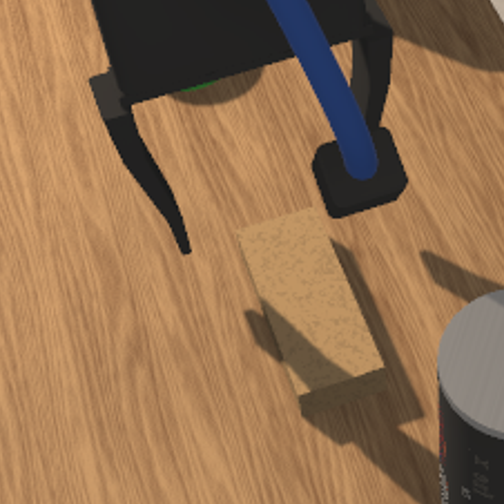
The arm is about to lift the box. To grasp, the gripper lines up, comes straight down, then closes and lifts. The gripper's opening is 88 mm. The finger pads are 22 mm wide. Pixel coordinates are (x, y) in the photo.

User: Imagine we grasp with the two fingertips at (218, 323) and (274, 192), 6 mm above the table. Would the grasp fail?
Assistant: Yes.
